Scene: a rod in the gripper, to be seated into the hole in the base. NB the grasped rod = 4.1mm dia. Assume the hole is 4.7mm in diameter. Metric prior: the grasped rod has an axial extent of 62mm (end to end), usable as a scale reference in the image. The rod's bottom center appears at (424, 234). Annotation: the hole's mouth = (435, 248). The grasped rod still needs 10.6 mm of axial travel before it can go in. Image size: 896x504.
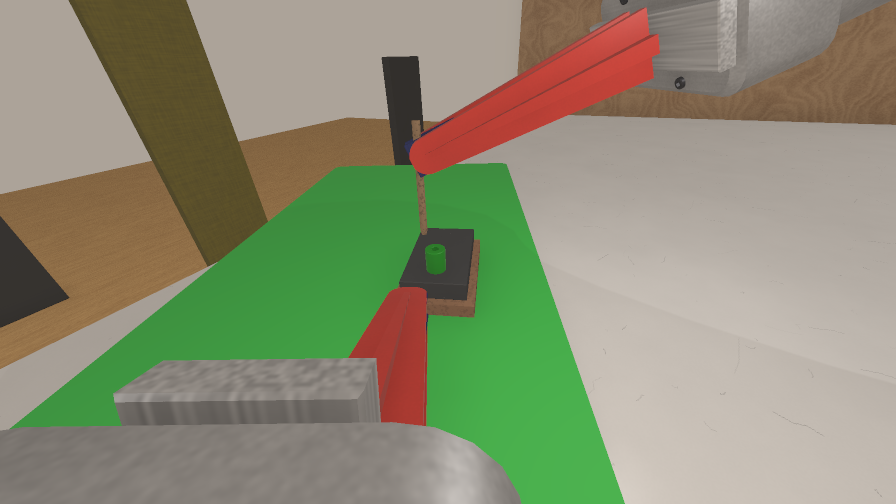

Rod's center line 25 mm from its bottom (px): (421, 192)
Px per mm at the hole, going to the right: 1.7
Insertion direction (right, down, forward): [0.04, 0.85, 0.52]
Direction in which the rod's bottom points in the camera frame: [0.03, 0.87, 0.49]
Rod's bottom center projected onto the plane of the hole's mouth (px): (425, 249)
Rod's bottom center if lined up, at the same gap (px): (433, 233)
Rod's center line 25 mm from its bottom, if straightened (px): (420, 193)

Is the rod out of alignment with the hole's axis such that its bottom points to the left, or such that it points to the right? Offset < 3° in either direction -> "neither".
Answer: neither

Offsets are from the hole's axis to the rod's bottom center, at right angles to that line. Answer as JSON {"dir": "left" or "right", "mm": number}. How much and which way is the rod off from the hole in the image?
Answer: {"dir": "left", "mm": 6}

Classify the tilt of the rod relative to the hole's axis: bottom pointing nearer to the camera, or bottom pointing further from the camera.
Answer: Nearer

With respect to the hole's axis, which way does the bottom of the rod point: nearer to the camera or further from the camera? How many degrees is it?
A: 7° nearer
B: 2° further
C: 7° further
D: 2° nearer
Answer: D
